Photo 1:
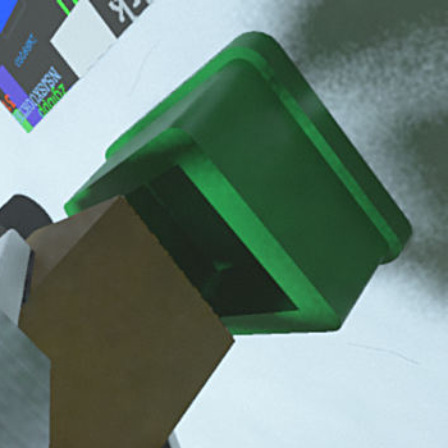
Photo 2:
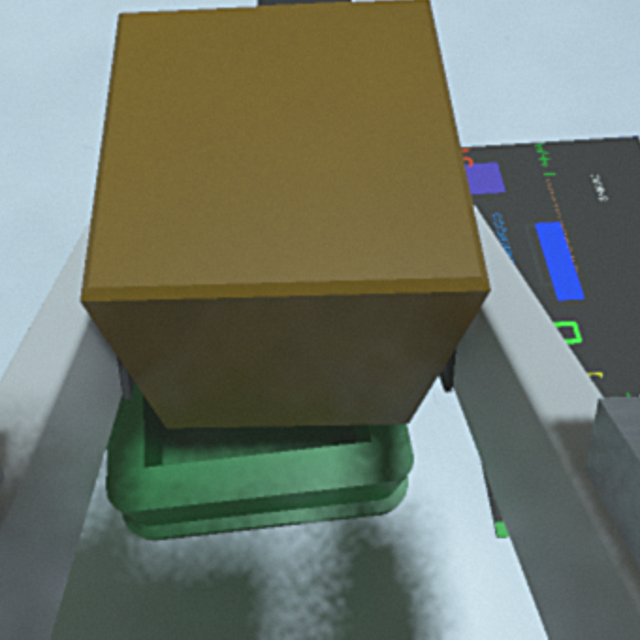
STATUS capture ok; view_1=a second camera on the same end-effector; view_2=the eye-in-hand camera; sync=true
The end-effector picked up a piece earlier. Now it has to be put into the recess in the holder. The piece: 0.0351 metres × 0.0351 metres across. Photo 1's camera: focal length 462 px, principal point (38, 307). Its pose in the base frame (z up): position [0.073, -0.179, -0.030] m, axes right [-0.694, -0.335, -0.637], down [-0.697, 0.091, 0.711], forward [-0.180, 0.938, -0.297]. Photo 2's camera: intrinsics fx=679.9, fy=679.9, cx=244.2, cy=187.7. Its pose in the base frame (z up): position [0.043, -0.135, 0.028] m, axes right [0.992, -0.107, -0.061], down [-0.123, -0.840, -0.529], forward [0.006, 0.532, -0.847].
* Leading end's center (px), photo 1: (126, 276)
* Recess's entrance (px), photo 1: (178, 258)
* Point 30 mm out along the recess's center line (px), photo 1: (96, 360)
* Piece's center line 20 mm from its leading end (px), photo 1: (67, 347)
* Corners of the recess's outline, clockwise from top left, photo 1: (85, 218), (178, 163), (300, 310), (179, 320)
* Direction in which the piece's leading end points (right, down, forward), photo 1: [0.64, -0.71, 0.30]
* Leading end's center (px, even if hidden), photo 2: (283, 313)
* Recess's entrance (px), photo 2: (246, 344)
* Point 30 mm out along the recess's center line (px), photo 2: (234, 271)
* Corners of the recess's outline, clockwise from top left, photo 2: (140, 261), (333, 239), (371, 441), (144, 467)
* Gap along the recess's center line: 12.5 mm
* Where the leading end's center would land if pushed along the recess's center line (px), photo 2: (283, 340)
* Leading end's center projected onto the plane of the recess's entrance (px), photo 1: (159, 236)

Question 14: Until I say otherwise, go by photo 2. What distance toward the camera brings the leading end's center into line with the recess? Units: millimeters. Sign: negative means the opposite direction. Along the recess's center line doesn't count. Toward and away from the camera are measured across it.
+0.1

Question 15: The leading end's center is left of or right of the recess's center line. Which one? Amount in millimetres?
Right, 6.5 mm

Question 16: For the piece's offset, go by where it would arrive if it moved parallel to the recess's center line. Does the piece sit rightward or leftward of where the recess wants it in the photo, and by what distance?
Rightward, 6.5 mm

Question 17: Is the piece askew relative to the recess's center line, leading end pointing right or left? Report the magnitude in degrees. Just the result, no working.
0°

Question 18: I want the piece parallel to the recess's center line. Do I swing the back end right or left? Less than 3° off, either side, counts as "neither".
neither

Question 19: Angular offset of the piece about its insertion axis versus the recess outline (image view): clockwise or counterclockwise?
clockwise
